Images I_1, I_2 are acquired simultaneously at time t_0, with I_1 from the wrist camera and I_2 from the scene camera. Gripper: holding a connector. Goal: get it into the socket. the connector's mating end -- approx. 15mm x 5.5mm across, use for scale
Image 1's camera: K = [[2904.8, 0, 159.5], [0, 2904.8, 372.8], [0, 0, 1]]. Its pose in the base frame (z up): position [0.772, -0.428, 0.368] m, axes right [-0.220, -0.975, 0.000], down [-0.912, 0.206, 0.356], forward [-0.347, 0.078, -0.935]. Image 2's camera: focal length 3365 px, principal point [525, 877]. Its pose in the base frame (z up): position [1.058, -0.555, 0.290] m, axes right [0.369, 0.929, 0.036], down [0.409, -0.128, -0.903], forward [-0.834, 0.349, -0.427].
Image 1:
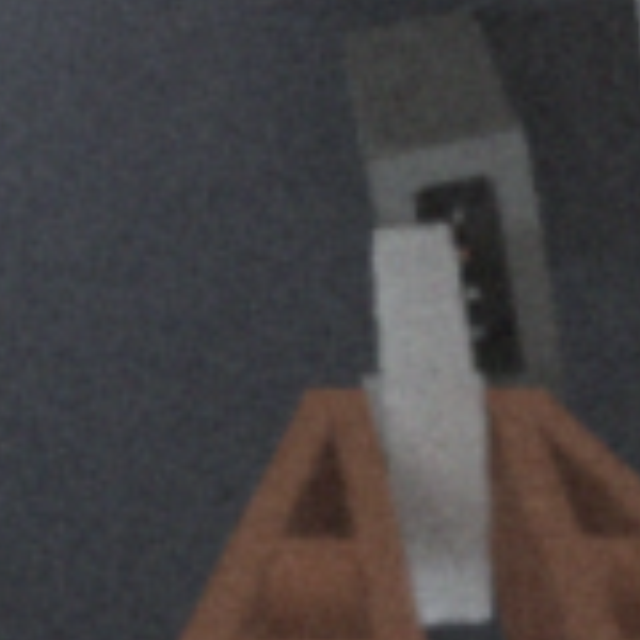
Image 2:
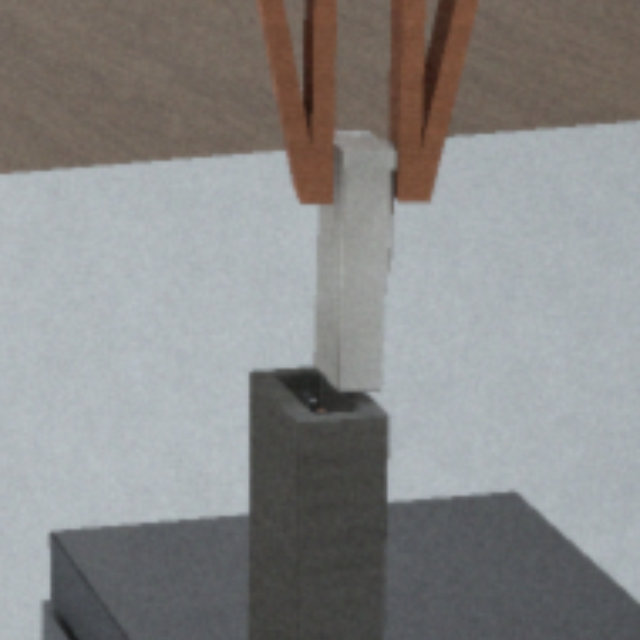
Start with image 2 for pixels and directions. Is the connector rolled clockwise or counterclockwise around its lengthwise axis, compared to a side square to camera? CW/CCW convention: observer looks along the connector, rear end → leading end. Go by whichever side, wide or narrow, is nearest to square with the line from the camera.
Counterclockwise
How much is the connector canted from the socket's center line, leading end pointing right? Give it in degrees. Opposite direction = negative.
-1
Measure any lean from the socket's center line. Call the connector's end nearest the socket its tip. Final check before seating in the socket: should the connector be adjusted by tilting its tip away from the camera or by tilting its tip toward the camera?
It should be adjusted by tilting its tip 5° away from the camera.
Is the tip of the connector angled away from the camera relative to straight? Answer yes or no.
no
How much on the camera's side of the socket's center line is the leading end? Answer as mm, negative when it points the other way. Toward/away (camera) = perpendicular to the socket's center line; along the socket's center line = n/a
-3.2
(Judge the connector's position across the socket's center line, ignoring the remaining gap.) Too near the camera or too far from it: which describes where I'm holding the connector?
Too far from it.
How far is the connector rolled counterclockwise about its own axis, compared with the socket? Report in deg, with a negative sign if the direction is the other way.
-7
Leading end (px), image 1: [416, 322]
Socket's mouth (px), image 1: [470, 281]
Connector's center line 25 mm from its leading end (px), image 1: [436, 488]
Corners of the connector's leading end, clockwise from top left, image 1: [372, 227], [451, 222], [459, 414], [382, 419]
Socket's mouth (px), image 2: [317, 393]
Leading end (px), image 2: [347, 378]
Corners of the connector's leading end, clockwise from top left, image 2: [312, 365], [358, 365], [383, 392], [336, 392]
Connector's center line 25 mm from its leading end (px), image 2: [354, 162]
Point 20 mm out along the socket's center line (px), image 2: [319, 223]
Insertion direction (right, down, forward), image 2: [-0.04, 0.90, 0.43]
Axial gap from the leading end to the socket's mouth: 0.8 mm
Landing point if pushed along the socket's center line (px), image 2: [347, 385]
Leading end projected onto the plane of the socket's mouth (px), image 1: [415, 318]
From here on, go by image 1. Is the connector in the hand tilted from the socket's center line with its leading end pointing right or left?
Right
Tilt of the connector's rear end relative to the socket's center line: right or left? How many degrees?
Left, 3°
